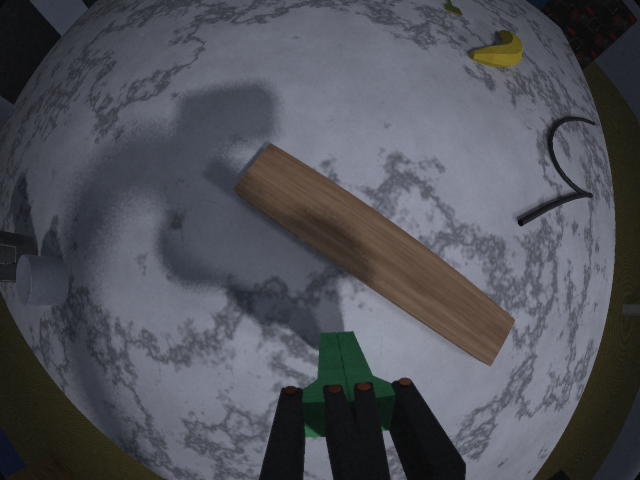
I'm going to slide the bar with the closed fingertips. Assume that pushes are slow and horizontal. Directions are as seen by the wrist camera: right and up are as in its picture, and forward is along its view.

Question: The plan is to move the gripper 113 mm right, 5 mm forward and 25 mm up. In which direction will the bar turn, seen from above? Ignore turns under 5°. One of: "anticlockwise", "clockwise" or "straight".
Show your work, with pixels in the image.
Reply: The push goes from [336, 347] to [501, 291].
In the image, it goes mostly right.
The center of mass is at [392, 264].
The push's line passes below the center of mass.
Pushing right, below the center of mass, turns it counterclockwise.
Answer: anticlockwise
